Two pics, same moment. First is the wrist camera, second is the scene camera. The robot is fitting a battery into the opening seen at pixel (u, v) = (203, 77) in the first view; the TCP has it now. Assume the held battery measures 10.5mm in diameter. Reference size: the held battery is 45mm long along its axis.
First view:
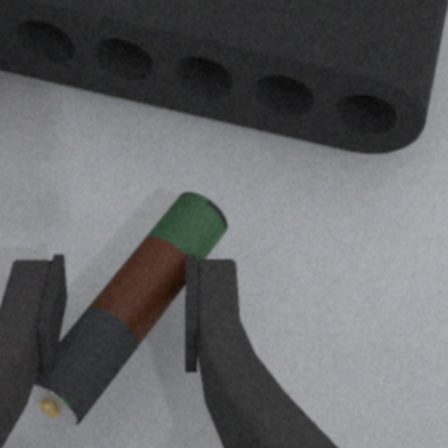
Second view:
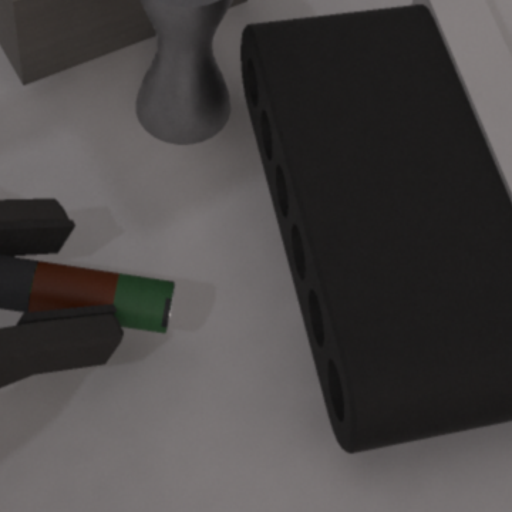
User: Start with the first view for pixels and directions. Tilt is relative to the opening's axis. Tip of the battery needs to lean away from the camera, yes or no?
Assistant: No
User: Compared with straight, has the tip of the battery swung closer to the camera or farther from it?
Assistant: farther
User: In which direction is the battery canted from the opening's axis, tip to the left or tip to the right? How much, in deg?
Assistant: right, 18°
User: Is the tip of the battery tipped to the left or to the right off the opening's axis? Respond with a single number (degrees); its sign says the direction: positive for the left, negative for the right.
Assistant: -18
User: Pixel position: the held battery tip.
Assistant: [203, 212]
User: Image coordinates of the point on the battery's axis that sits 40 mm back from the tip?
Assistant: [67, 385]
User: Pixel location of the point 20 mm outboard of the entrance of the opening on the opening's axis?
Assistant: [175, 161]
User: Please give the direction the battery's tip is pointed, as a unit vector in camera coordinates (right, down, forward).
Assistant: [0.52, -0.68, 0.52]
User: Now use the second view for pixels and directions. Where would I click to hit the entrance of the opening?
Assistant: [298, 251]
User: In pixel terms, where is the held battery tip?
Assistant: [171, 307]
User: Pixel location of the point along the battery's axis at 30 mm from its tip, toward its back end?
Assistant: [24, 285]
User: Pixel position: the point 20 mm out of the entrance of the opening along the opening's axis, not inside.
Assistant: [206, 266]
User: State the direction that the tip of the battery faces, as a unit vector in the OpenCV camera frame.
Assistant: [0.98, 0.17, 0.07]
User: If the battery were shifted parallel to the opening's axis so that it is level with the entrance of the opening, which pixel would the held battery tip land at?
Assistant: [306, 284]
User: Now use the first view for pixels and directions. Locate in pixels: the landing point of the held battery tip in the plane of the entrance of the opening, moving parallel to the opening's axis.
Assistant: [242, 88]
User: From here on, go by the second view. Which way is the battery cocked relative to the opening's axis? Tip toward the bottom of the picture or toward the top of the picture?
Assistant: down
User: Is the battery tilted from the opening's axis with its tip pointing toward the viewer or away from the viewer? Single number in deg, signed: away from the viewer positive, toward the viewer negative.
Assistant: -5
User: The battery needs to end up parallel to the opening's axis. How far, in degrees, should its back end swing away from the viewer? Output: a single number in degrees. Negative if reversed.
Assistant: -5
